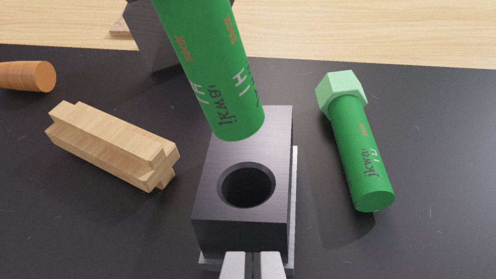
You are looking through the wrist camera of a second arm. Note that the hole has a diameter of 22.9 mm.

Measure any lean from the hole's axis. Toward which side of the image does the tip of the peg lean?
Right

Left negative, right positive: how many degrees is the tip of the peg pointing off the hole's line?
9°

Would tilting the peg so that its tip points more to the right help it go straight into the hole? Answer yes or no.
no

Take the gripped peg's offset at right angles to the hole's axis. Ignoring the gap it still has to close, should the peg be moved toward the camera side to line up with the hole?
No

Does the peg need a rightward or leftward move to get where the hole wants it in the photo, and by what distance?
Leftward, 0.7 mm

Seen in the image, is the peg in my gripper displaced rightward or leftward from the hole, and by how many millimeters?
Rightward, 0.7 mm

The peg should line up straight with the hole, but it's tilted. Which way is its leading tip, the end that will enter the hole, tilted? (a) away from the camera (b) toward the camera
a

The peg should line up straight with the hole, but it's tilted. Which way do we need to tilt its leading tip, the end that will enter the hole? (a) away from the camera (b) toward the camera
b

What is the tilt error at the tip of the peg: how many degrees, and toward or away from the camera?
2° away from the camera
